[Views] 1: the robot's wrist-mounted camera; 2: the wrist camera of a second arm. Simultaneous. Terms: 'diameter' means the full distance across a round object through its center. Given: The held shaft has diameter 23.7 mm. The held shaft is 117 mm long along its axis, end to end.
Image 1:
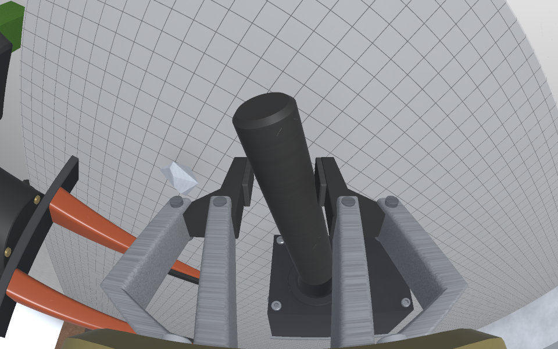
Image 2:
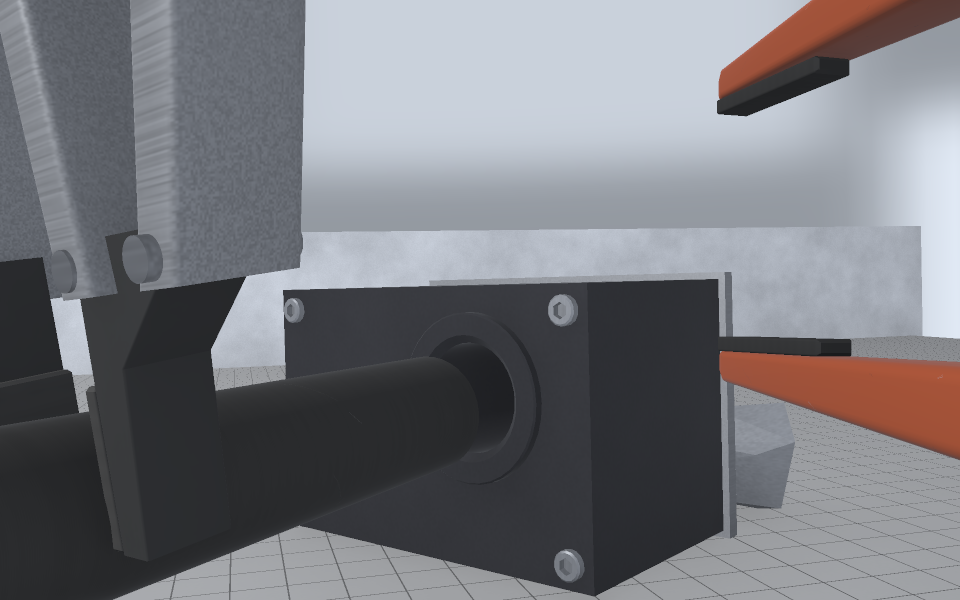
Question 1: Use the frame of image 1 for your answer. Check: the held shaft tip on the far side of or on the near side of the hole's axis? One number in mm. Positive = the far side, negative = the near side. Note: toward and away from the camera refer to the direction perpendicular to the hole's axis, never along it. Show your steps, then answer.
Image 1: tip at (316, 269), hole at (316, 279)
Image 2: tip at (433, 411), hole at (465, 398)
Let g be the gap along the axis, d the offset away from image 1's camera, and s the offset to the right in image 1
s ≈ -0.6 mm
In image 1 it looks 6.2 mm out along the axis: 0.45 g + 0.89 d = 6.2
In image 2 it looks 7.2 mm out along the axis: 0.67 g + 0.27 d + 0.7 s = 7.2
Solving: g = 10.8 mm, d = 1.5 mm
So: 1.5
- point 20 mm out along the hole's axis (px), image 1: (318, 265)
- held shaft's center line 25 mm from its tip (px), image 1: (310, 249)
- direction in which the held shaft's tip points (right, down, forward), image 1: [0.25, 0.73, 0.64]
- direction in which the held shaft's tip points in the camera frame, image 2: [0.45, -0.03, 0.89]
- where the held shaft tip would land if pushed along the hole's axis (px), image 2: (467, 405)
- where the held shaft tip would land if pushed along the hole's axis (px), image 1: (315, 277)
